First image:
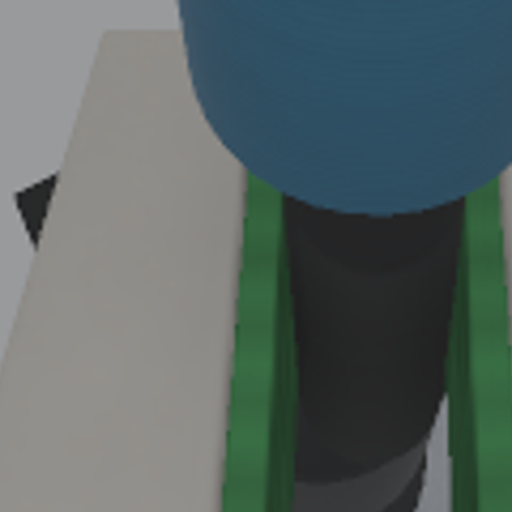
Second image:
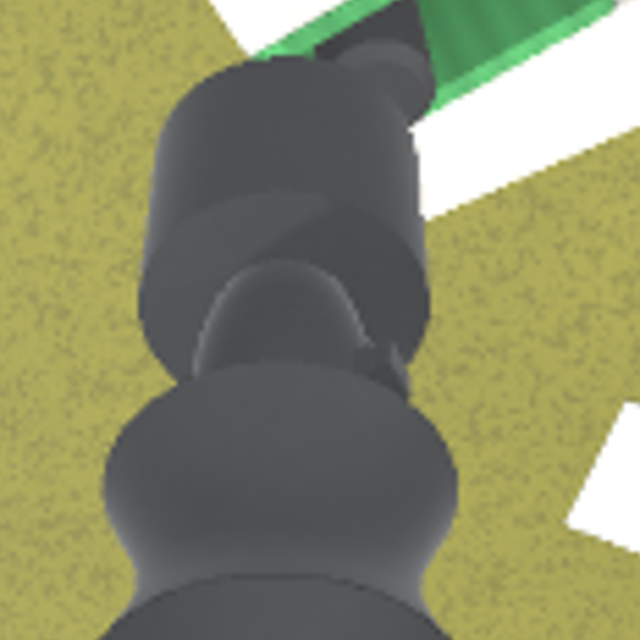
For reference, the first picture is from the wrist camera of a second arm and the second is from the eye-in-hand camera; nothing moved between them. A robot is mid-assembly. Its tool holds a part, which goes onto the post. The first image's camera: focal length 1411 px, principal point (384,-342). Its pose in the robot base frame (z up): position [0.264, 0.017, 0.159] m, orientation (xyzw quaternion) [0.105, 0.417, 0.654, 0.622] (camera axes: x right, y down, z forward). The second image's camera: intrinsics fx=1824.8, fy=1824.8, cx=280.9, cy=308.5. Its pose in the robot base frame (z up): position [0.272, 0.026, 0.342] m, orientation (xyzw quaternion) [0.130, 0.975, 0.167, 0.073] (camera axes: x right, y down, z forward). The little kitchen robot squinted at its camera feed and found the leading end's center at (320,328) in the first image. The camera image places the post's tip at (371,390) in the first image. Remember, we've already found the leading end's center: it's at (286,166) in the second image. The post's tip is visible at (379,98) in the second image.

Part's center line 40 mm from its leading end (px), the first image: (305,489)
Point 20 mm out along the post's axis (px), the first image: (369,503)
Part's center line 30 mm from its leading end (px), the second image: (279,532)
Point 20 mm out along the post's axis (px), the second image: (418,303)
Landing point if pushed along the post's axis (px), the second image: (279,104)
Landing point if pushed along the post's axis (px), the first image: (318,281)
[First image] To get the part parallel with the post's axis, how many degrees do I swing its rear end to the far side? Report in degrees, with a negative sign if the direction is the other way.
-3
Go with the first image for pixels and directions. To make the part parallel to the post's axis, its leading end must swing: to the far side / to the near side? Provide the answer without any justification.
Far side
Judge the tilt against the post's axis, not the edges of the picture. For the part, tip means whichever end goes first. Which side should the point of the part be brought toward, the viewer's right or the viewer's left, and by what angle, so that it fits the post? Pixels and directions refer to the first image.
The viewer's left, 3°
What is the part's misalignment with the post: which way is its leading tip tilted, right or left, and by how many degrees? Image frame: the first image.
Right, 3 degrees
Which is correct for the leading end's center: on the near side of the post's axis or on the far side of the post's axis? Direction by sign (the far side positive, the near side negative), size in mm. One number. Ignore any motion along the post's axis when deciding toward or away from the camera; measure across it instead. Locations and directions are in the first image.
5.7
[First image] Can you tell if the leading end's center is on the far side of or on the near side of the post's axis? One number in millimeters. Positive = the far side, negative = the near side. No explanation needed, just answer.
5.7
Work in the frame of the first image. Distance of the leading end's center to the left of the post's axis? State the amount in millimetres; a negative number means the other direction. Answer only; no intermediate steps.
2.7
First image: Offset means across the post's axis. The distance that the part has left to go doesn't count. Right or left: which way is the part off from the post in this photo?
It's off to the left.
